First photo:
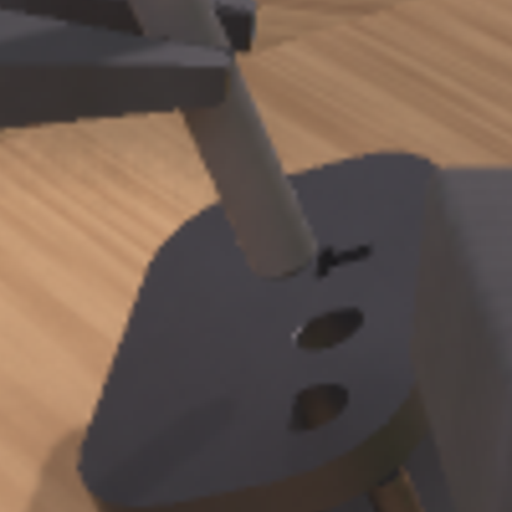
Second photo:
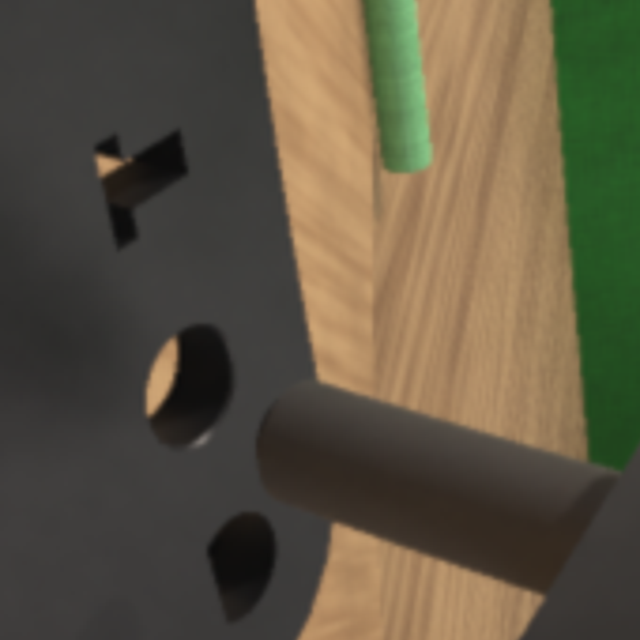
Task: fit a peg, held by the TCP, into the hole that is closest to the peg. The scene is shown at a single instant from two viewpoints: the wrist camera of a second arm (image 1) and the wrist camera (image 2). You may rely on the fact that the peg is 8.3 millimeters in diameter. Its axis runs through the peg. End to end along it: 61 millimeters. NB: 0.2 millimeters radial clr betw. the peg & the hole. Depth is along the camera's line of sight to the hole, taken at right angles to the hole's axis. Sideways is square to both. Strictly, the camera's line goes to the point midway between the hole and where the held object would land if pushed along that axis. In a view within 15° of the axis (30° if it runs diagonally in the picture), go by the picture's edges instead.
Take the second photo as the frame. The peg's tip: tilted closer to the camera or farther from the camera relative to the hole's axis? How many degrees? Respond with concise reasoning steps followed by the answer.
Tip at (283, 435)
20 mm back along its center line: (547, 523)
If it were straight, that would be at (547, 523)
The difference has a component of 0.0 px farther from the camera
At about 7.59 px/mm, that's 0.0 / 7.59 = 0.0 mm
Its back end leans asin(0.0 / 20) = 0° that way
So: 0°
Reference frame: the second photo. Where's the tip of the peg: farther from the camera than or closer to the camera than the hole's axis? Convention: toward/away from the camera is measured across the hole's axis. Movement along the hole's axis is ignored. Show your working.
The second photo: tip at (283, 435), hole at (192, 387)
The first photo: tip at (288, 266), hole at (328, 328)
Let g be the gap along the axis, d the offset away from the second photo's camera, and s the offset downward in the second photo
s ≈ 1.0 mm
In the second photo it looks 6.6 mm out along the axis: 0.77 g + 0.64 d = 6.6
In the first photo it looks 8.7 mm out along the axis: 0.87 g - 0.44 d - 0.22 s = 8.7
Solving: g = 9.6 mm, d = -1.3 mm
So: Closer
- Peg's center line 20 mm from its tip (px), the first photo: (225, 126)
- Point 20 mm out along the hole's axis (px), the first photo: (268, 192)
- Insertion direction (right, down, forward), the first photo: [0.40, 0.81, 0.42]
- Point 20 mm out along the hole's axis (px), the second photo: (427, 467)
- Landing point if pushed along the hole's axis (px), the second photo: (177, 397)
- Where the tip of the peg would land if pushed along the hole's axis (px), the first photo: (317, 330)
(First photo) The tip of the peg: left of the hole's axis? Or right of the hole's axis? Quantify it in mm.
1.4 mm left
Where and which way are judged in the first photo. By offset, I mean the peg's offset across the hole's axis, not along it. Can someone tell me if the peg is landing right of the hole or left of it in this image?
It's landing left of it.
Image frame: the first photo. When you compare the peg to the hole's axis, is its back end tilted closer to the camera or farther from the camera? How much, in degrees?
0°
